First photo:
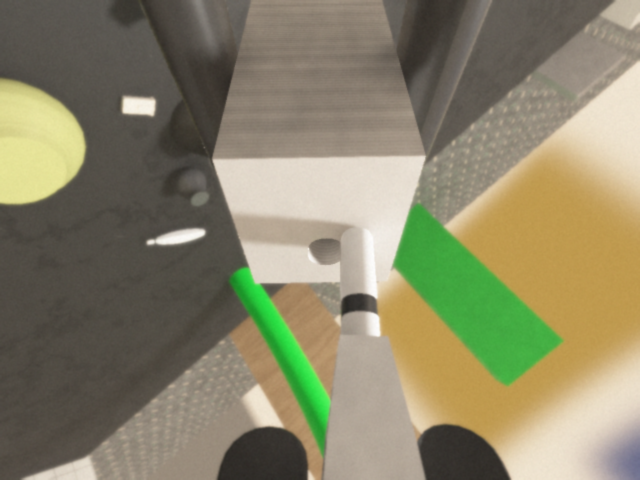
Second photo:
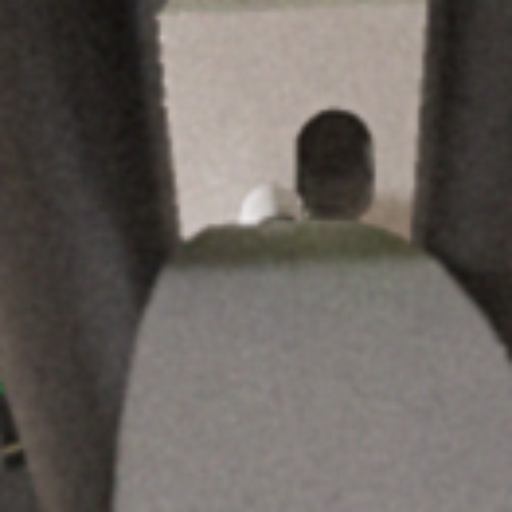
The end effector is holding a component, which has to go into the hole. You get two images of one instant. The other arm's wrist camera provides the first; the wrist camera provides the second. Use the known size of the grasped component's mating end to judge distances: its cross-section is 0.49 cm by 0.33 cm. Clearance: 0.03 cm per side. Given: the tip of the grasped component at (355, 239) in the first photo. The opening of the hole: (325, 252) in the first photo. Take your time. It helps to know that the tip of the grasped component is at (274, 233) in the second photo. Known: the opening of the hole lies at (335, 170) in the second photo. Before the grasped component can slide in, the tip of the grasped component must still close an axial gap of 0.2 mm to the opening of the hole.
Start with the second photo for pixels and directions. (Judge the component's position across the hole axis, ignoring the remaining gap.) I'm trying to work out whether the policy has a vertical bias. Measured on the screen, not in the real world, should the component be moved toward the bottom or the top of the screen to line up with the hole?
Top
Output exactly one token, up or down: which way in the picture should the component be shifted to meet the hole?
up
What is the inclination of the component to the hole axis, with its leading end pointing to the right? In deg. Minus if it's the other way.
-2
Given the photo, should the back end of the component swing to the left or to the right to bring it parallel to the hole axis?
Left
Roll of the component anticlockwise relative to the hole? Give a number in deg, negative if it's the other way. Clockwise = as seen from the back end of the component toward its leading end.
-1
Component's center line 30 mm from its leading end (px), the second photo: (302, 453)
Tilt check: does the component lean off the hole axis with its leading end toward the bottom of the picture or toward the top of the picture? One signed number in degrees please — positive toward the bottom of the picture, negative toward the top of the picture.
1
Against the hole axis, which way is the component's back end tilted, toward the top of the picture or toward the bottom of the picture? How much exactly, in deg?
Up, 1°
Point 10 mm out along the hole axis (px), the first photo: (328, 338)
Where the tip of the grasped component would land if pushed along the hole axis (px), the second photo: (274, 232)
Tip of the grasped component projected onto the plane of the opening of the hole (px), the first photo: (355, 237)
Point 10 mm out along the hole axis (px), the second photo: (341, 219)
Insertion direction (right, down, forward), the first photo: [-0.01, -0.82, 0.58]
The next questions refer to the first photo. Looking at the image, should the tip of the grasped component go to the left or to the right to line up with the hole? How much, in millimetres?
Left, 3 mm
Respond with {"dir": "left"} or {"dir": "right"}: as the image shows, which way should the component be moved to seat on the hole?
{"dir": "left"}
